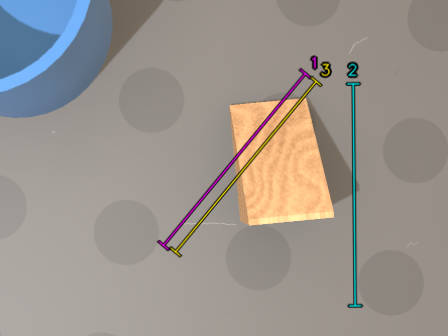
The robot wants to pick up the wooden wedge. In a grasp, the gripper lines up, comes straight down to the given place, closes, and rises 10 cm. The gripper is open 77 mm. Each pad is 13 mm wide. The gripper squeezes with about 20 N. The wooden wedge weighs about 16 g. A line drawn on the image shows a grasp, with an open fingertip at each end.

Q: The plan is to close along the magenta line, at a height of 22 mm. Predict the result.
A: It slips out of the fingers as they lift.
